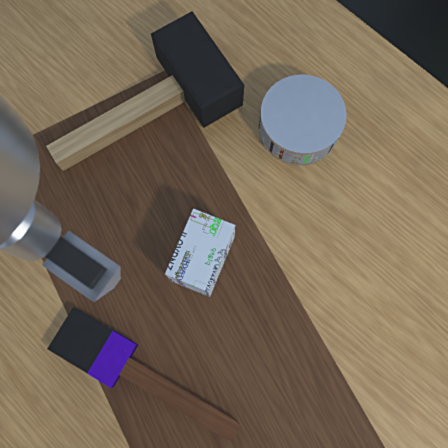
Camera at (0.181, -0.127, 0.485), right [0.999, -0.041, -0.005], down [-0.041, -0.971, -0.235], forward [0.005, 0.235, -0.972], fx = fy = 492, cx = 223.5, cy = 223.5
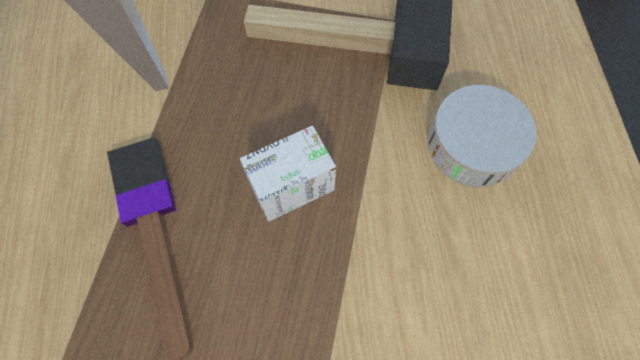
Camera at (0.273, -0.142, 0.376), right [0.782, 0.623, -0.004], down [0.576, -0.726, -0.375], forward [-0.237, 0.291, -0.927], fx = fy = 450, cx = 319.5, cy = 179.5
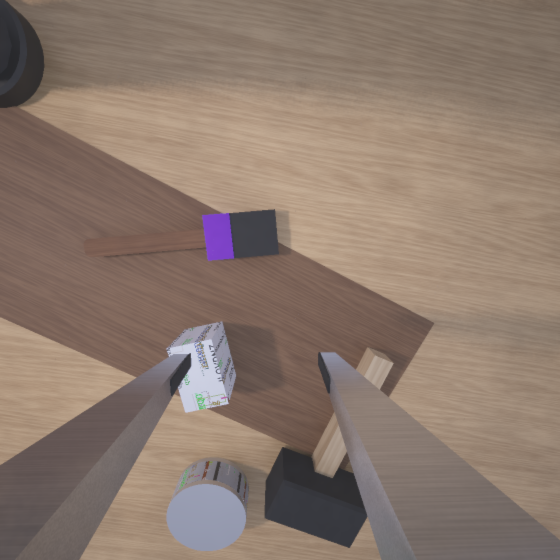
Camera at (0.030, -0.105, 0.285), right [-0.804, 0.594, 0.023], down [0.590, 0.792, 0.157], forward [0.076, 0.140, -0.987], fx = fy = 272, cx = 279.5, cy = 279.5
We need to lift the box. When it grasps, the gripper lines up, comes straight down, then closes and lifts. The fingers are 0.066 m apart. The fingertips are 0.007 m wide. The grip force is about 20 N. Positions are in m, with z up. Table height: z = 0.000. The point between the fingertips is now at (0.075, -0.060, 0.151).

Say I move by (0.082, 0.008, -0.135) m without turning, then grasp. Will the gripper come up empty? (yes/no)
no

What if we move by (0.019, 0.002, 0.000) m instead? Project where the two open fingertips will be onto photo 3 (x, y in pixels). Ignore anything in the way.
(165, 383) and (291, 382)

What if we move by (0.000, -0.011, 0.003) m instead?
(174, 345) and (306, 344)

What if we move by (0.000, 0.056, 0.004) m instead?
(256, 441) and (378, 439)

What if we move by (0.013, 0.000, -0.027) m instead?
(188, 351) and (294, 350)

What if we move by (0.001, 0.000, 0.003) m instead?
(188, 363) and (317, 361)

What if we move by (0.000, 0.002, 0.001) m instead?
(193, 363) and (320, 362)

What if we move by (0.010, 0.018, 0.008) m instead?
(194, 405) and (324, 403)

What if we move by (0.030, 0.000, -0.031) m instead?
(168, 365) and (272, 363)
